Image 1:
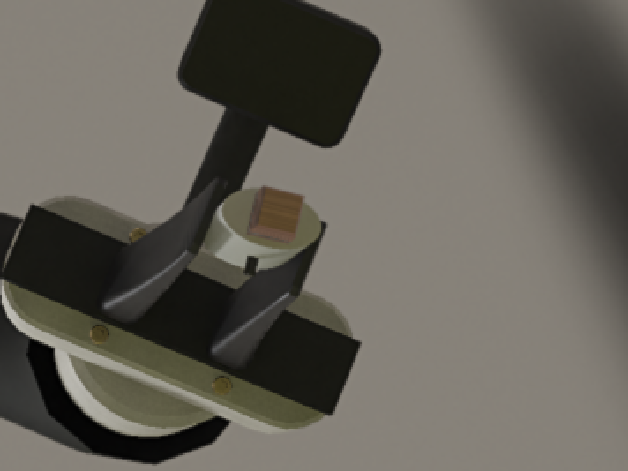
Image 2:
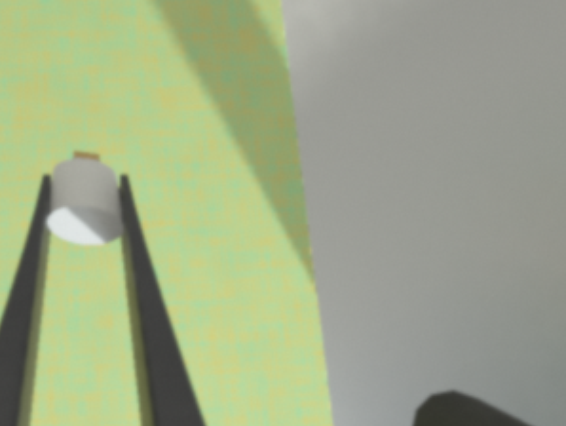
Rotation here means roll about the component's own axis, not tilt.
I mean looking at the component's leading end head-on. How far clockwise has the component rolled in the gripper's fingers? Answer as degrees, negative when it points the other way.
-9

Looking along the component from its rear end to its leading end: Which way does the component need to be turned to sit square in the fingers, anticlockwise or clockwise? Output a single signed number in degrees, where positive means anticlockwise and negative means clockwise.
+9

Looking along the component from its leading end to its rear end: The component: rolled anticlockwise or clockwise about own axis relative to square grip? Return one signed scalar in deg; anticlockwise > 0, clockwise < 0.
+9

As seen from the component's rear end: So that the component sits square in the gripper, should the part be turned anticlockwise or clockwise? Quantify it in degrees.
anticlockwise, 9 degrees
